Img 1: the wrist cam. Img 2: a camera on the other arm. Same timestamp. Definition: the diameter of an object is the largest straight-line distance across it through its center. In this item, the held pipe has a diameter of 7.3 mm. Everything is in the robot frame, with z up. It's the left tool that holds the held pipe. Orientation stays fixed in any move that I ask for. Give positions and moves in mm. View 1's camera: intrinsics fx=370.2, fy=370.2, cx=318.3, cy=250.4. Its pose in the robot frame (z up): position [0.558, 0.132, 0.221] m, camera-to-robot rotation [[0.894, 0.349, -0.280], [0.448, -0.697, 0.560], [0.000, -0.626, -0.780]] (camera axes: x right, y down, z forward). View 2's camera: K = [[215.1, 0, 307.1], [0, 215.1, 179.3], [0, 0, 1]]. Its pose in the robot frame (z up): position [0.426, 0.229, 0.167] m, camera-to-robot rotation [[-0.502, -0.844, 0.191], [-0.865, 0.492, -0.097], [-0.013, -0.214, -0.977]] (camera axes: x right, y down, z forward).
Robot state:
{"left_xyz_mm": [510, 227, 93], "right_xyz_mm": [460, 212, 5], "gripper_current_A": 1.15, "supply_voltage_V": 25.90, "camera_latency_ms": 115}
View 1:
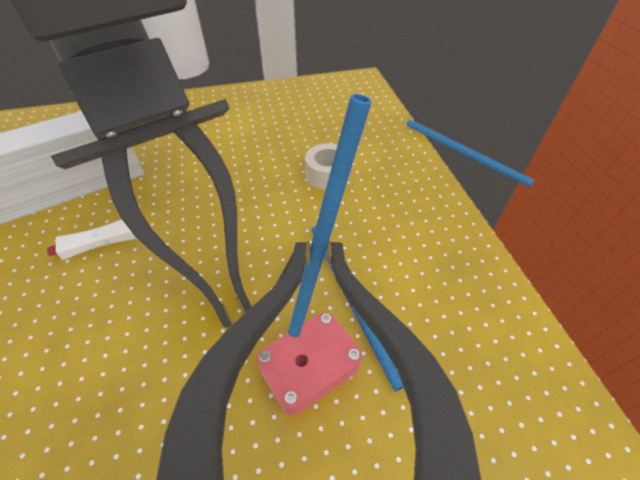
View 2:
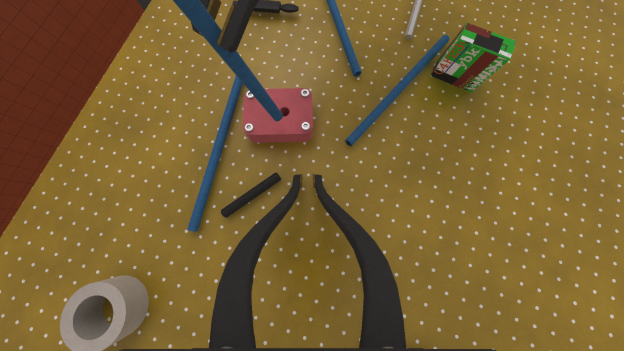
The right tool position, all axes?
[460, 212, 5]
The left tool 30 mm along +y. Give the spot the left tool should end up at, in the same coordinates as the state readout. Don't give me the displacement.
[510, 257, 93]
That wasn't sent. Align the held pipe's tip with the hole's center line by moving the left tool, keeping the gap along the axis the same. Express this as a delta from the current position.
[8, -8, 0]
